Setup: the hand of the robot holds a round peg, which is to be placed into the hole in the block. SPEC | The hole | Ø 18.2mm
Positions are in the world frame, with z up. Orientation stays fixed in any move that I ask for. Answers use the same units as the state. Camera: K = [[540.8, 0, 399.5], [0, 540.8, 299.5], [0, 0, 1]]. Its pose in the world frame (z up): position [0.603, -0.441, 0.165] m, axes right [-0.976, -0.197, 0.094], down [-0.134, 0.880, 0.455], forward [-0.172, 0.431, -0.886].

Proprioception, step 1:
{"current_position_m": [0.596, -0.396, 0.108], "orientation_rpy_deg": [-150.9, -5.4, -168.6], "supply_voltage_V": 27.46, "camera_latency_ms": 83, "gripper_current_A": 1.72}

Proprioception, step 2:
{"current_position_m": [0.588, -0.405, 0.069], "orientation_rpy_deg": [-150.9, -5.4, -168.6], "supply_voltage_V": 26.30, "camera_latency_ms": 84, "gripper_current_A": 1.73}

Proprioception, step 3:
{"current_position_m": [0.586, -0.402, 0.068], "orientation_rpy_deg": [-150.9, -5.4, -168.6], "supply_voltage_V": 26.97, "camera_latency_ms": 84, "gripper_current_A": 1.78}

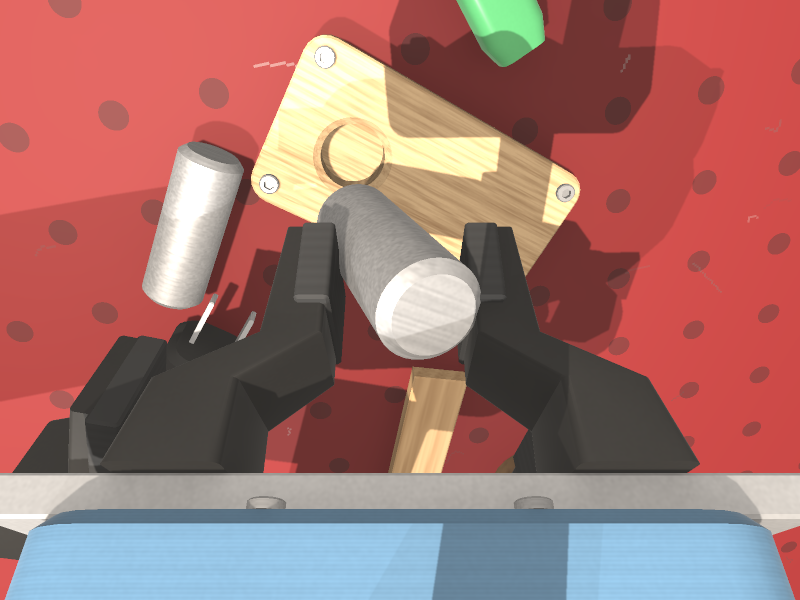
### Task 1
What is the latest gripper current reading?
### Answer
1.78 A

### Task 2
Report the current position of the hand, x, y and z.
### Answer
[0.586, -0.402, 0.068]

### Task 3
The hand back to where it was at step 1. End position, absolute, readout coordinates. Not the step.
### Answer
[0.596, -0.396, 0.108]

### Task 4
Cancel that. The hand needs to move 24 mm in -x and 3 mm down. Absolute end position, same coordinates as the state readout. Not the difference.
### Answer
[0.562, -0.402, 0.065]
